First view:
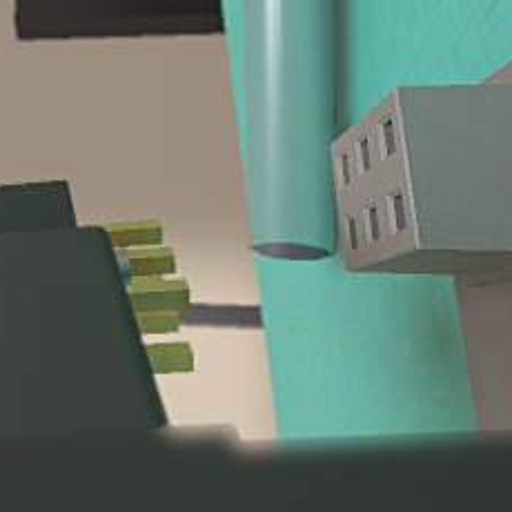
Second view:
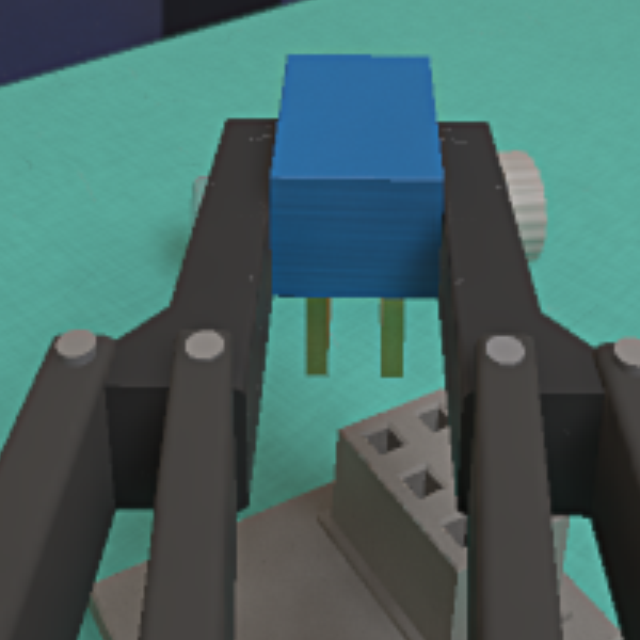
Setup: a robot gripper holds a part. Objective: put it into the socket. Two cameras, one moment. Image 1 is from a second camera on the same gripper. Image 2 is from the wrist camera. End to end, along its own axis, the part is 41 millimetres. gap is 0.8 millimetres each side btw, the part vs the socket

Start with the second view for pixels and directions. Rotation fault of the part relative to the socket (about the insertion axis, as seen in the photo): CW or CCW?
CW

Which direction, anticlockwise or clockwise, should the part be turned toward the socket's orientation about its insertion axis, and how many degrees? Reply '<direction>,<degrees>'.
anticlockwise,33.2

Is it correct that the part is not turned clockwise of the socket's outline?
No

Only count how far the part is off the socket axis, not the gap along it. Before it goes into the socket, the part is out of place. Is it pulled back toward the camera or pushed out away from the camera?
Pulled back

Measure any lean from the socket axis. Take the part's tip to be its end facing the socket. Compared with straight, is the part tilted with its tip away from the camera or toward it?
It's tilted with its tip away from the camera.

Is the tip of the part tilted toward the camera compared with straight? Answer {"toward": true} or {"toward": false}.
{"toward": false}

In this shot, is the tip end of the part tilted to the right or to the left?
It's tilted to the right.

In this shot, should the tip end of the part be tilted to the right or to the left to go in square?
It should be tilted to the left.

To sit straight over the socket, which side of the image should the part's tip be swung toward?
Left

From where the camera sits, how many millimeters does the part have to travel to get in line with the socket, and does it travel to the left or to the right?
19.0 mm, to the right

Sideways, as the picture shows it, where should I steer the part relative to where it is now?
Further right
